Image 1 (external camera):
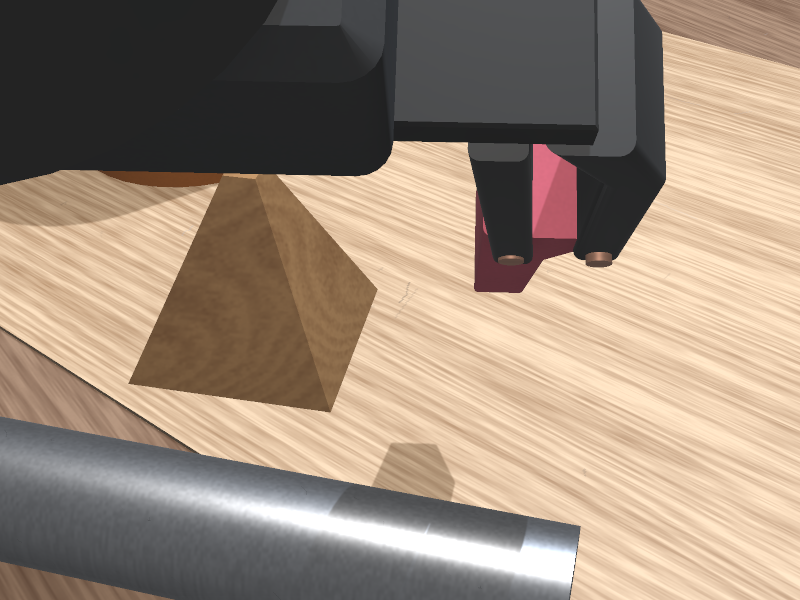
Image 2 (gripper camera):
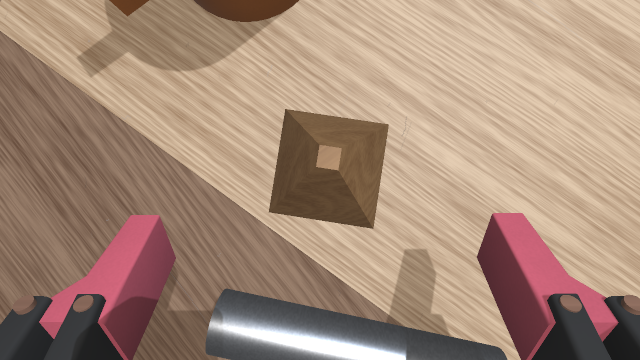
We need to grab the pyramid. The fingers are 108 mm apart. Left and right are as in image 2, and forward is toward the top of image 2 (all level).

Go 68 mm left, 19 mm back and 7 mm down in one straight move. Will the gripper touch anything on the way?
No.
